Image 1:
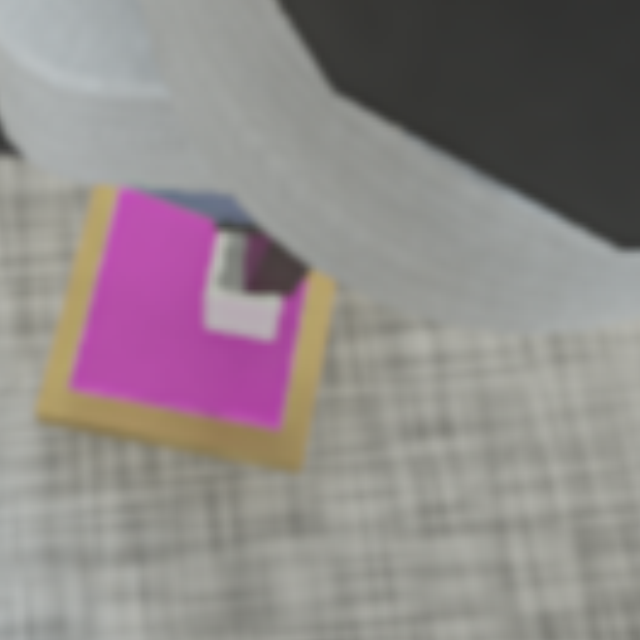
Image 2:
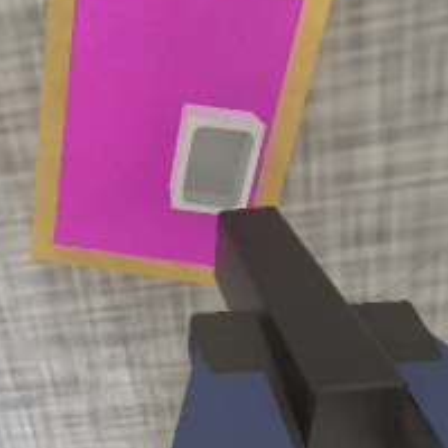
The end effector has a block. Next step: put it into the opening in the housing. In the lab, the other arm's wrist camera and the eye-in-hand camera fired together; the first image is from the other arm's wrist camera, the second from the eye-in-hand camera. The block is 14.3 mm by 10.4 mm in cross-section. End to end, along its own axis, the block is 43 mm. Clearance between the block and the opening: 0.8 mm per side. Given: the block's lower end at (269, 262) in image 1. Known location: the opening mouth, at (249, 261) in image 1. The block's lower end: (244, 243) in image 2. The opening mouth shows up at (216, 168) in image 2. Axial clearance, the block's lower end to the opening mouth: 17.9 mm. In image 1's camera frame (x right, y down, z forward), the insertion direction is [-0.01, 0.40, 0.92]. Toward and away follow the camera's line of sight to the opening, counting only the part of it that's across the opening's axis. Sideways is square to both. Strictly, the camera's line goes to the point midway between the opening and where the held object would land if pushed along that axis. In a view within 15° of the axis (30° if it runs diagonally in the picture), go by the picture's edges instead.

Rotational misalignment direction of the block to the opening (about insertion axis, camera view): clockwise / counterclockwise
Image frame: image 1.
counterclockwise
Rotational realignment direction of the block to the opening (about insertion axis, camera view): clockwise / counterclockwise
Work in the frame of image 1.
clockwise
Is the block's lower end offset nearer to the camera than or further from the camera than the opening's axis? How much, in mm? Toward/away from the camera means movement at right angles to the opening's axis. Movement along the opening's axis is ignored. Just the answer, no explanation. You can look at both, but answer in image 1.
Nearer, 8.7 mm
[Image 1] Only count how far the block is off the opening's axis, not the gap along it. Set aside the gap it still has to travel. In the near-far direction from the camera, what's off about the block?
It's too near the camera.
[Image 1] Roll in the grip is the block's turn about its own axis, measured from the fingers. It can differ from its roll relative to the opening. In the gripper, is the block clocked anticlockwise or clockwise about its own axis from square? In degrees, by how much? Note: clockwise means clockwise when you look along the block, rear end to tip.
0°
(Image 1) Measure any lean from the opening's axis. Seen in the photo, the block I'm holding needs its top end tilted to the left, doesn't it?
Yes
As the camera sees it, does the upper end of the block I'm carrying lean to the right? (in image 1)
Yes
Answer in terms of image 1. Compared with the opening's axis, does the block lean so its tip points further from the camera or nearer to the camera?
Further
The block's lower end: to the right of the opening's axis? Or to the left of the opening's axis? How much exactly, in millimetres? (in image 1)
Right, 3.9 mm
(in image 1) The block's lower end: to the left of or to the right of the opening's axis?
Right
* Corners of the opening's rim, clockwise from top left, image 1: (229, 223), (284, 233), (271, 300), (214, 289)
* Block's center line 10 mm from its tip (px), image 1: (279, 245)
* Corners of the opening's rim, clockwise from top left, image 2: (194, 124), (256, 132), (237, 210), (180, 202)
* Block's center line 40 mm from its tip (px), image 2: (338, 410)
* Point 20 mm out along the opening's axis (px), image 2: (229, 198)
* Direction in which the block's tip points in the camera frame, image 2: [-0.04, -0.52, 0.85]
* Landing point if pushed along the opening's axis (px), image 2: (231, 211)
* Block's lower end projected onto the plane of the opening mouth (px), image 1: (264, 300)
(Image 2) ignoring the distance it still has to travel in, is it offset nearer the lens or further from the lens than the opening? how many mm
further from the lens, 9.5 mm
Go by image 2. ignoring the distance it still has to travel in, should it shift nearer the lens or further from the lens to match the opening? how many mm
nearer the lens, 9.5 mm
